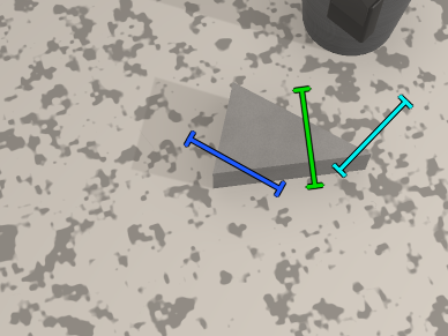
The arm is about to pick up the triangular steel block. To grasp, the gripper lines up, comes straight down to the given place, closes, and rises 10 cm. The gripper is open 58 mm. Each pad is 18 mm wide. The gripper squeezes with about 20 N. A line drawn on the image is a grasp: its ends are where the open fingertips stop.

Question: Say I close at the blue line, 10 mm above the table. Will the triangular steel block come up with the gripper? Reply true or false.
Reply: false
